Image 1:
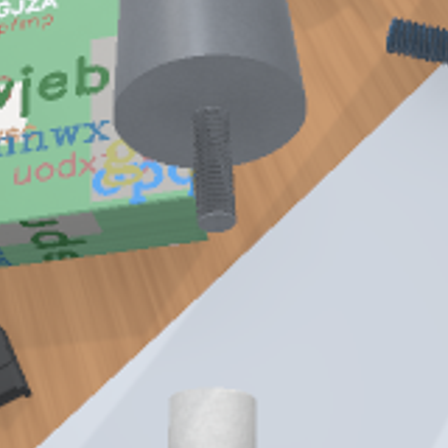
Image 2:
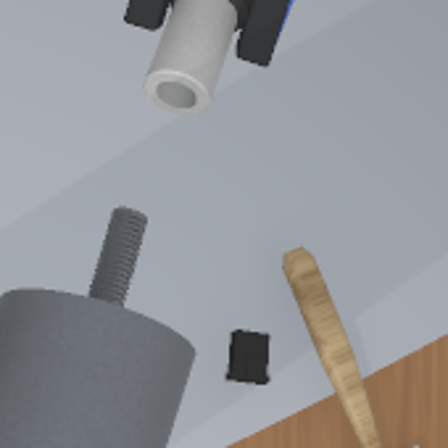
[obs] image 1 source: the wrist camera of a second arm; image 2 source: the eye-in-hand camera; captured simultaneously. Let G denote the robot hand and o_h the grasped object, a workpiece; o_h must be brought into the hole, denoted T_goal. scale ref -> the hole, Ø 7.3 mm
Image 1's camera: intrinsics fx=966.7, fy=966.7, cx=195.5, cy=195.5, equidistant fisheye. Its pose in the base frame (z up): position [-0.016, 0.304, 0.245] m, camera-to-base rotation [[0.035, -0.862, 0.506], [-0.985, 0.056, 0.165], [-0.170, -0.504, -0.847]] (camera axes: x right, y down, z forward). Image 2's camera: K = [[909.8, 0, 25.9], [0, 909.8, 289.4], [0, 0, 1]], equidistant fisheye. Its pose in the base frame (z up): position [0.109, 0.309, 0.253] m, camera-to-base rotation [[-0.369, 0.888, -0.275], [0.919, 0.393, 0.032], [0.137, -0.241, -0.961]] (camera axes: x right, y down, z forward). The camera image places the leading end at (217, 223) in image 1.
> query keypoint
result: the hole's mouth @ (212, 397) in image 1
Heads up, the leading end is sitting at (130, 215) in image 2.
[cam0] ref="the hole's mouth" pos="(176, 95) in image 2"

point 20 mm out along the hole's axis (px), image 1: (214, 264)
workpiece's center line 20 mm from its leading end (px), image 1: (209, 113)
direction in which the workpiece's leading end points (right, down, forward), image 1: [0.04, 0.86, -0.51]
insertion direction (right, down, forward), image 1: [-0.02, 0.90, -0.43]
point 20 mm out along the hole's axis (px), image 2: (142, 188)
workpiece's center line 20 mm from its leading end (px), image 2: (96, 333)
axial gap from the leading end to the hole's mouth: 0.0259 m
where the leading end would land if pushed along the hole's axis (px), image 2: (176, 90)
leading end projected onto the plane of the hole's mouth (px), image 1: (214, 395)
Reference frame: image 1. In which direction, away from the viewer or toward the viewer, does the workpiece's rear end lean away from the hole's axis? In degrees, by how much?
5.7 degrees away
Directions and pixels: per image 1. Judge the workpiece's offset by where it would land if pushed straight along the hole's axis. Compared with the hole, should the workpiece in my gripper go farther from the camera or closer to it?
It should go farther from the camera.
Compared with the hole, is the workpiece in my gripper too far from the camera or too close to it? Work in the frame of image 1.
It's too close to the camera.
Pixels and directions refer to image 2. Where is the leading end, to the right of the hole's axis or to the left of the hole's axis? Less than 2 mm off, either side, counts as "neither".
neither
